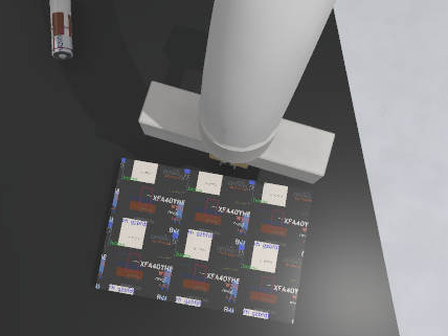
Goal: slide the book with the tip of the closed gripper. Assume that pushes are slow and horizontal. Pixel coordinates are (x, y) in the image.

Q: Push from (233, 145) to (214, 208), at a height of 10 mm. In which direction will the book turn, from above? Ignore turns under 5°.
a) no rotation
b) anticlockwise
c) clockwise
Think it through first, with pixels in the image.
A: In the image, it goes mostly down.
The center of mass is at (205, 239).
The push's line passes through the center of mass.
Pushing down, through the center of mass, slides it with almost no turn.
Answer: a
